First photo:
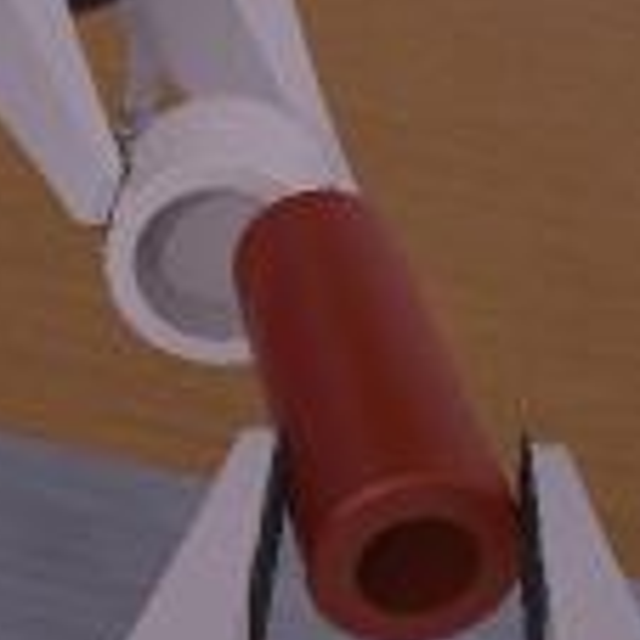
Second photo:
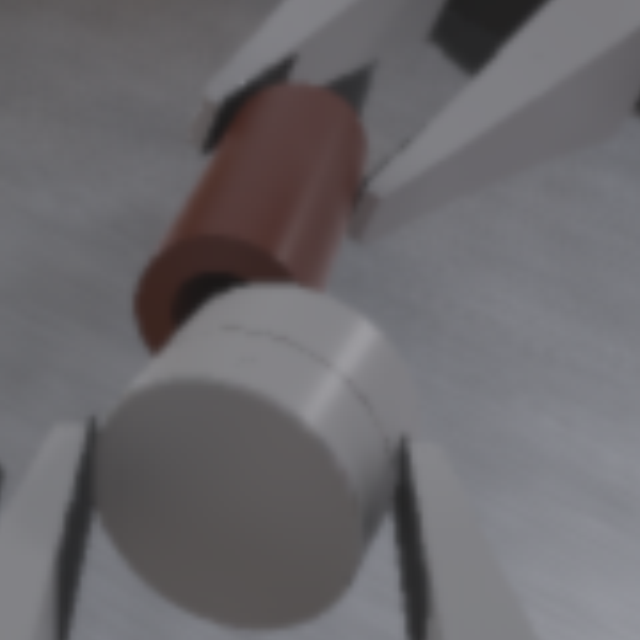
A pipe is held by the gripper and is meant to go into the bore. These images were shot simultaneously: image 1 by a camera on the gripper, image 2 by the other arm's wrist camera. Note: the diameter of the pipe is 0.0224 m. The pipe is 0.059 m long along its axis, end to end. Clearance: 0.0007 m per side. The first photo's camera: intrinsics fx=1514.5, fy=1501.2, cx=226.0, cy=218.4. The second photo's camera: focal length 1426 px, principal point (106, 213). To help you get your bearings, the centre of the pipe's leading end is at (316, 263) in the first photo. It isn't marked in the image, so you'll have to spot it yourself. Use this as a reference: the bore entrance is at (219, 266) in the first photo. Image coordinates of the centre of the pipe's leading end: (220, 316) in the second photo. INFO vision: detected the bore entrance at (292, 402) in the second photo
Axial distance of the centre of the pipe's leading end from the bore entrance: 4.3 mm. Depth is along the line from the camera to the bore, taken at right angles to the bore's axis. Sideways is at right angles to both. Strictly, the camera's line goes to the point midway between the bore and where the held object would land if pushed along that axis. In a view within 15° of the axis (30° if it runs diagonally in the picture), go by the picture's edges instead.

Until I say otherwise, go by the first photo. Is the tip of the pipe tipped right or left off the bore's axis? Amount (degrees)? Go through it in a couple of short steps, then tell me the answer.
Tip at (316, 263)
50 mm back along its center line: (398, 505)
If it were straight, that would be at (323, 489)
The difference has a component of 76.2 px right
At about 9.76 px/mm, that's 76.2 / 9.76 = 7.8 mm
Its rear end leans asin(7.8 / 50) = 9° that way, so its tip points left
=> left, 9°
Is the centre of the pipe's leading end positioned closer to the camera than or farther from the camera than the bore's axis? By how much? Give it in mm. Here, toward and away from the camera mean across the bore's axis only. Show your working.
The first photo: tip at (316, 263), bore at (219, 266)
The second photo: tip at (220, 316), bore at (292, 402)
Let g be the gap along the axis, d the offset away from the first photo's camera, and s the offset to the right in the first photo
s ≈ 12.8 mm
In the first photo it looks -1.6 mm out along the axis: 0.47 g + 0.88 d - 0.06 s = -1.6
In the second photo it looks 3.6 mm out along the axis: 0.58 g - 0.81 d - 0.12 s = 3.6
Solving: g = 4.3 mm, d = -3.3 mm
=> closer, 3.3 mm
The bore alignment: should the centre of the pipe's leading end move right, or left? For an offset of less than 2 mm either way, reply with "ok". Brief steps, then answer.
Tip at (316, 263), bore at (219, 266)
Gap along the axis ≈ 4.3 mm
Pushed straight in, it lands at (315, 248)
Its miss has a component of 95.1 px right
Scale that way ≈ 7.41 px/mm
Offset = 95.1 / 7.41 = 12.8 mm
=> left
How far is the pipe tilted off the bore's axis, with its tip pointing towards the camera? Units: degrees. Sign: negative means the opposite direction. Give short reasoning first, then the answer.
Tip at (316, 263)
50 mm back along its center line: (398, 505)
If it were straight, that would be at (323, 489)
The difference has a component of 17.9 px farther from the camera
At about 7.91 px/mm, that's 17.9 / 7.91 = 2.3 mm
Its rear end leans asin(2.3 / 50) = 3° that way, so its tip points closer to the camera
=> +3
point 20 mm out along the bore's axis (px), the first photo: (213, 341)
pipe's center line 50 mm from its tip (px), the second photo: (289, 168)
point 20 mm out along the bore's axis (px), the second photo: (342, 330)
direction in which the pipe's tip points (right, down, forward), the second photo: [-0.28, 0.39, -0.87]
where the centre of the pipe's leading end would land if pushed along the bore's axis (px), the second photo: (207, 331)
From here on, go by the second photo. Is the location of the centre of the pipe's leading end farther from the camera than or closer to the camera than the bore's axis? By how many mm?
closer, 0.5 mm
